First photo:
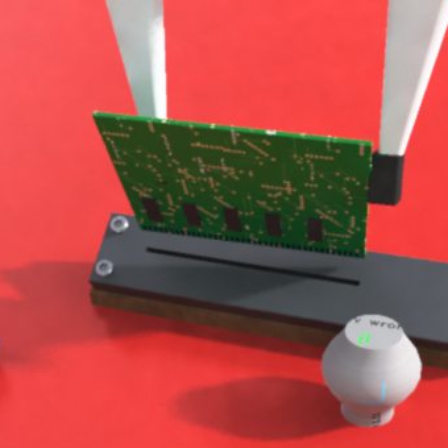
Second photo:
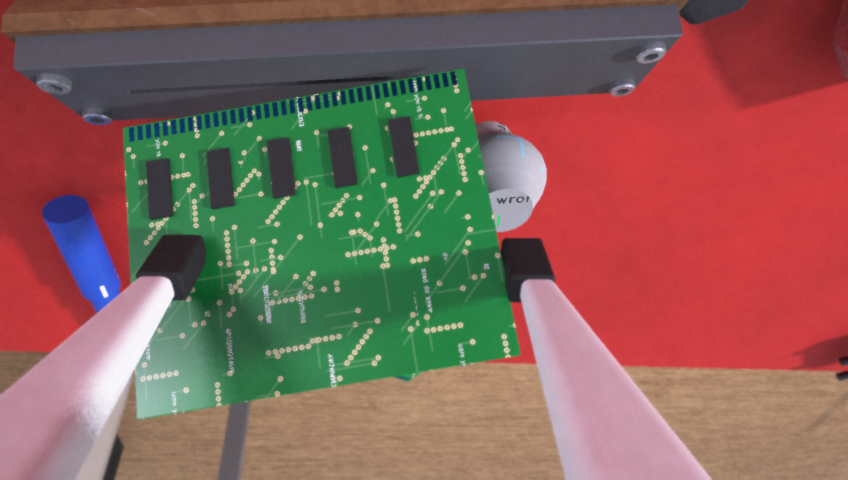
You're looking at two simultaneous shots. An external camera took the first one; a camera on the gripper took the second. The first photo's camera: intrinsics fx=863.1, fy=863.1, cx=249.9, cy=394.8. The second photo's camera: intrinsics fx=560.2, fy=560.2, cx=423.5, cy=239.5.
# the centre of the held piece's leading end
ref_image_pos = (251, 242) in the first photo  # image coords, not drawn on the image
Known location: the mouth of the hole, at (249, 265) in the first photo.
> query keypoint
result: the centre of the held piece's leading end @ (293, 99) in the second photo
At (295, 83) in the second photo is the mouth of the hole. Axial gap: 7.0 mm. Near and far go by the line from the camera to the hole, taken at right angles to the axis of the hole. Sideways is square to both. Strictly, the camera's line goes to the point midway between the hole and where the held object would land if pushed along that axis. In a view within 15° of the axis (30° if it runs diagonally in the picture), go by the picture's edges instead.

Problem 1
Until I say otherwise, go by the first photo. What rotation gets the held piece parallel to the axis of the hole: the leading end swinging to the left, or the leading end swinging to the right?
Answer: right
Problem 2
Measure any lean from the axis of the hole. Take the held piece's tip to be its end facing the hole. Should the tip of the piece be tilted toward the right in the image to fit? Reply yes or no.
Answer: yes
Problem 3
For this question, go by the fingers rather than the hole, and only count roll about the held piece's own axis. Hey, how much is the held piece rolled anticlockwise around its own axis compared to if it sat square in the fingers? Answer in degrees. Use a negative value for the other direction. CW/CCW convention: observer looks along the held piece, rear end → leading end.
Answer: 4
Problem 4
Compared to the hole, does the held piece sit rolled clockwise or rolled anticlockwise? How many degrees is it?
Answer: 4° anticlockwise
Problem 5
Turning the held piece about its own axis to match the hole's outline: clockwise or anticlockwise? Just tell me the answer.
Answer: clockwise
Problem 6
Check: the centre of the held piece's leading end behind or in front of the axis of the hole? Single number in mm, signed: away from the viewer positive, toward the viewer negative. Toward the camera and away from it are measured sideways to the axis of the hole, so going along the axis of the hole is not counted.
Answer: 4
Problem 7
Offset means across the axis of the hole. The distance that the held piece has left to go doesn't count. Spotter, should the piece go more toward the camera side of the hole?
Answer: Yes
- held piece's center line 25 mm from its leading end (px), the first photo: (243, 205)
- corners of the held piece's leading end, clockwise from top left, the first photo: (146, 227), (360, 254), (359, 258), (145, 230)
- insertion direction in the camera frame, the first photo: [0.19, 0.31, 0.93]
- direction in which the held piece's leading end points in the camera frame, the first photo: [0.10, 0.32, 0.94]
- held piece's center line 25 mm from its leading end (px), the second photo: (306, 200)
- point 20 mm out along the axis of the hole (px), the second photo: (297, 160)
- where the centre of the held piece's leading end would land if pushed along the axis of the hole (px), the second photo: (293, 71)
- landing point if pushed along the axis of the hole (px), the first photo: (254, 251)
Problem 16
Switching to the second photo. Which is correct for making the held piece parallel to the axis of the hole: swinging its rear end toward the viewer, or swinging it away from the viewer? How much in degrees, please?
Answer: 3° away
